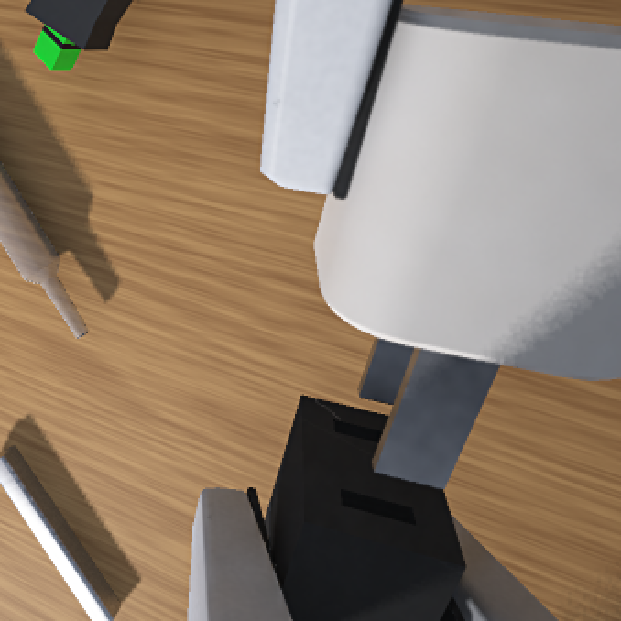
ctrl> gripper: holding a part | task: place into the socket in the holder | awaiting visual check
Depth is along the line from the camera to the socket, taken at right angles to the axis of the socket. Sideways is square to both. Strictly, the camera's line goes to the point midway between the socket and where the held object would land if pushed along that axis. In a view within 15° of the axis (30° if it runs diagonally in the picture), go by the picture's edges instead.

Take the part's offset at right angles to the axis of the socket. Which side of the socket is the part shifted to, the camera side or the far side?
The camera side, 3.6 mm.
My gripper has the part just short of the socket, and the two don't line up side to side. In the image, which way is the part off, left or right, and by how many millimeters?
Right, 1.2 mm
